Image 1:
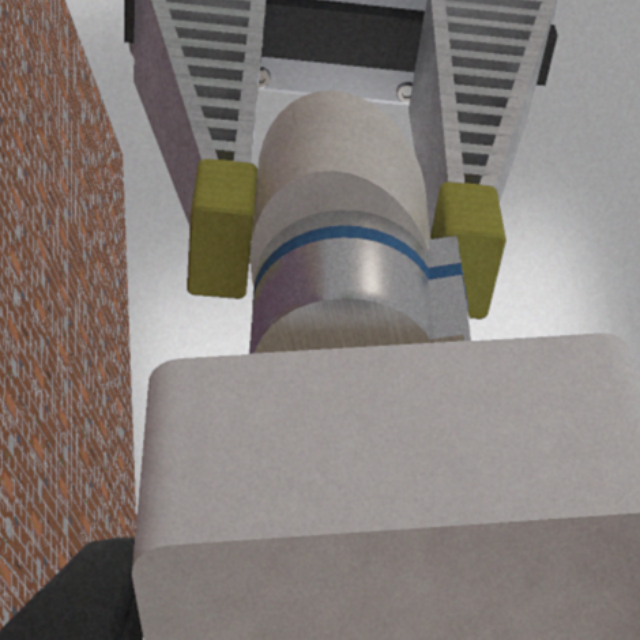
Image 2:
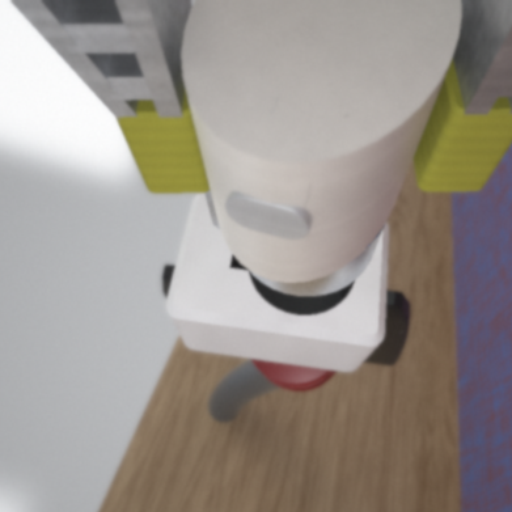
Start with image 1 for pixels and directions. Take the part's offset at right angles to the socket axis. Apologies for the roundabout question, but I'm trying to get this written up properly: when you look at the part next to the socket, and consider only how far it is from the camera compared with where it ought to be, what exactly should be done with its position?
Move it closer to the camera
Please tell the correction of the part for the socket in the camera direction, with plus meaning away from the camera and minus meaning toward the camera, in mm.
-7 mm
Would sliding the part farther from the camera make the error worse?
Yes
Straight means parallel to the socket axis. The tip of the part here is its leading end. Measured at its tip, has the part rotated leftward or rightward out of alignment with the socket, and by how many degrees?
Leftward, 3°
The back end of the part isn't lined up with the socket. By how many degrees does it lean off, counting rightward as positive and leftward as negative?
+3°
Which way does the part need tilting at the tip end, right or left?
Right
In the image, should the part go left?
Yes
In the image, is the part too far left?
No
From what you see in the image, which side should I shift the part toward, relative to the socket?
The left
